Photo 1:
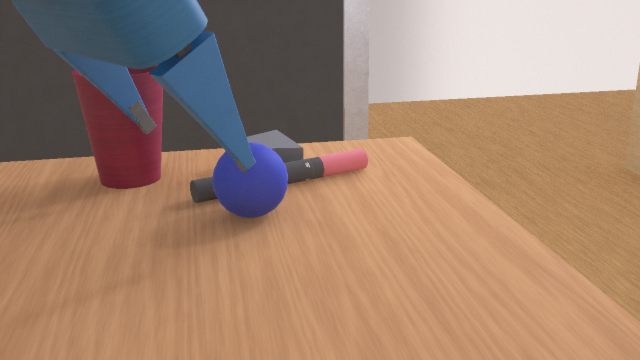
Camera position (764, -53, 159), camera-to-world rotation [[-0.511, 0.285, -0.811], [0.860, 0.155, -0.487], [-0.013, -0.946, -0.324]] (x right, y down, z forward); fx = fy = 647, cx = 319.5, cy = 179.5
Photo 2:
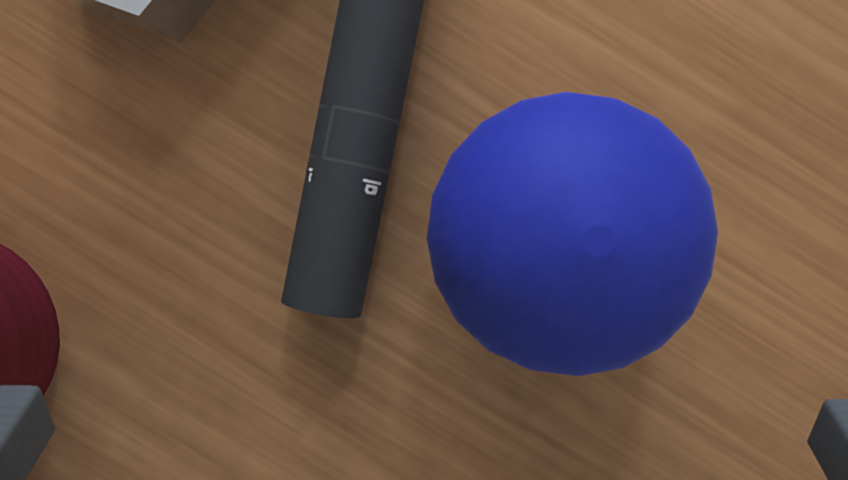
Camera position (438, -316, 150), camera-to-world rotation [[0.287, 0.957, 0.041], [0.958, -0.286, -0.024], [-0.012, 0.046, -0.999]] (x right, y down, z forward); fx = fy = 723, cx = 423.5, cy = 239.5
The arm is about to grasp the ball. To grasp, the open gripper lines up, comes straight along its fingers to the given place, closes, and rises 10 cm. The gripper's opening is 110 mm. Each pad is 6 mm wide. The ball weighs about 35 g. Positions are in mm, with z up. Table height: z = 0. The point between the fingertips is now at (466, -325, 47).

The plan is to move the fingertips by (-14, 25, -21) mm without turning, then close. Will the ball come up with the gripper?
Yes.
